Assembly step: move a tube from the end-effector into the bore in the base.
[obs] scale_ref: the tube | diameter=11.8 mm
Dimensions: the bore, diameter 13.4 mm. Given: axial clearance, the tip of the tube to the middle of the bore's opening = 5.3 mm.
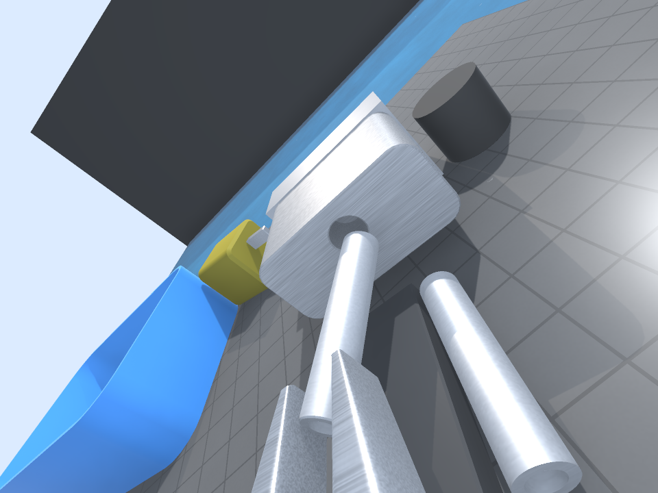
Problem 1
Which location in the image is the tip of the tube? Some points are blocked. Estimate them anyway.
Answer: (360, 244)

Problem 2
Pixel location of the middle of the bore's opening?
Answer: (348, 234)

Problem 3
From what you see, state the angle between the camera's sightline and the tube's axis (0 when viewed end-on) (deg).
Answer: 46 deg

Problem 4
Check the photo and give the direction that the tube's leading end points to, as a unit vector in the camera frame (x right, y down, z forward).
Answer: [0.20, -0.71, 0.68]

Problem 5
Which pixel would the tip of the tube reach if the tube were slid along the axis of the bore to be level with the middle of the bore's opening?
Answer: (359, 236)

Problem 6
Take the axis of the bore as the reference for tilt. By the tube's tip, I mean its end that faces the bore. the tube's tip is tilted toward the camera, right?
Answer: yes

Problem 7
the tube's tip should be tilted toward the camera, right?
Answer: no

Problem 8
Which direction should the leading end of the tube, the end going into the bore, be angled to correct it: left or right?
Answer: left

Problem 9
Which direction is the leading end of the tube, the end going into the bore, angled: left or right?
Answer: right
